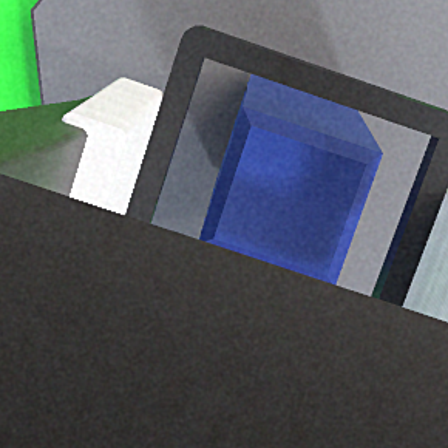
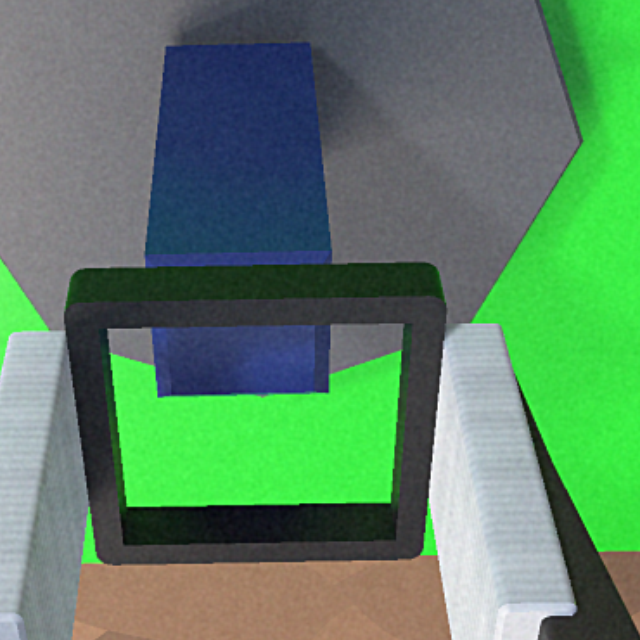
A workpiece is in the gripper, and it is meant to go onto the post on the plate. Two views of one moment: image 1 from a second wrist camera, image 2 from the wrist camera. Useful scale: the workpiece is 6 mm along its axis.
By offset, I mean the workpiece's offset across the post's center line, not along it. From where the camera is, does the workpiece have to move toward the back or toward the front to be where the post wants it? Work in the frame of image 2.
front

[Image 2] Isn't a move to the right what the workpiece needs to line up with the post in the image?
No

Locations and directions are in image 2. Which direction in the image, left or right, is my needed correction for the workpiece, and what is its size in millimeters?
Left, 1.8 mm

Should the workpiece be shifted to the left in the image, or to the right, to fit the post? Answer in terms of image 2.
It should be shifted to the left.
